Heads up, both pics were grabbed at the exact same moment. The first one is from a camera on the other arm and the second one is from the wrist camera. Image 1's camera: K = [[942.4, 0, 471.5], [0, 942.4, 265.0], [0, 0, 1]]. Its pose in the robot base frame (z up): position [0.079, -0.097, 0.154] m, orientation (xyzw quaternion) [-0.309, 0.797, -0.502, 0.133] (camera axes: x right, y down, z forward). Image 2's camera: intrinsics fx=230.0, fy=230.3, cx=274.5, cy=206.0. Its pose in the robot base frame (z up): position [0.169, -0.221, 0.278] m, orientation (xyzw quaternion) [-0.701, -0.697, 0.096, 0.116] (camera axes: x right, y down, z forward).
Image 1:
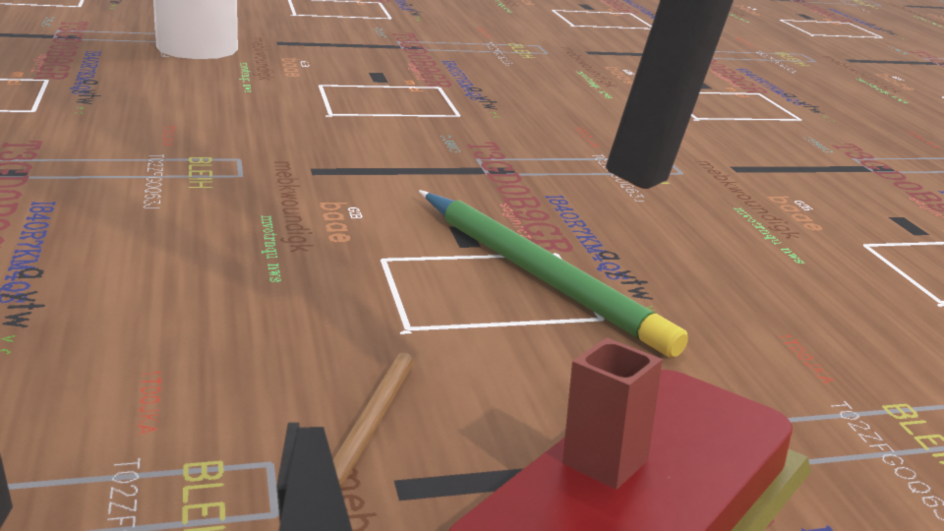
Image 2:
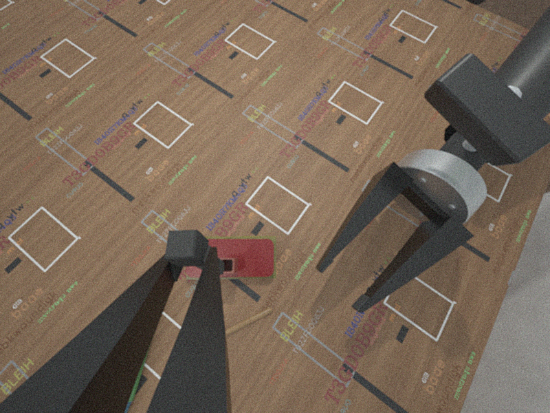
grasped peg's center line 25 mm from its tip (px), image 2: (208, 262)
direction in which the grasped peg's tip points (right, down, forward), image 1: [-0.23, 0.84, 0.48]
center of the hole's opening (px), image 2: (226, 265)
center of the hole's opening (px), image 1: (617, 360)
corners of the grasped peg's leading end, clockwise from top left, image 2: (212, 262), (223, 261), (223, 274), (211, 274)
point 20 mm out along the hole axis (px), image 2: (222, 266)
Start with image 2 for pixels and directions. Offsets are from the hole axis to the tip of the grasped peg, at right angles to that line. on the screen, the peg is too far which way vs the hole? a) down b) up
a
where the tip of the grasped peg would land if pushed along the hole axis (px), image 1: (614, 359)
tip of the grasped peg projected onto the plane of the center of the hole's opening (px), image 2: (227, 266)
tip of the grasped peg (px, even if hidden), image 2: (217, 268)
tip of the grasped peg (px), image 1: (635, 175)
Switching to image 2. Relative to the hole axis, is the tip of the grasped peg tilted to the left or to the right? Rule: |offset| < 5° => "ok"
ok
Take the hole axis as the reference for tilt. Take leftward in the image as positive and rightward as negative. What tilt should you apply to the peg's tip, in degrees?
3°
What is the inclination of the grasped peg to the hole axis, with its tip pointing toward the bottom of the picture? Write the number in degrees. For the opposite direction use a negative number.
11
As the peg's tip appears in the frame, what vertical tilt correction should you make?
Tip tilted up
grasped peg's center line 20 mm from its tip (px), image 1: (667, 84)
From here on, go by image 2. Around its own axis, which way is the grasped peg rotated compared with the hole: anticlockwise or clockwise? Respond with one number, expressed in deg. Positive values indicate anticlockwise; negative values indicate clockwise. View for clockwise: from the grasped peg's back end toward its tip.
1
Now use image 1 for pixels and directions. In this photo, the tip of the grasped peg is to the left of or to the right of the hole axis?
left
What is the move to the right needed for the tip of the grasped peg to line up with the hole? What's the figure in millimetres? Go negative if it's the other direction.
0.8
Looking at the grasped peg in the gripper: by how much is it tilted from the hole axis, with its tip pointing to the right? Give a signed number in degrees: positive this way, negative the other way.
-12
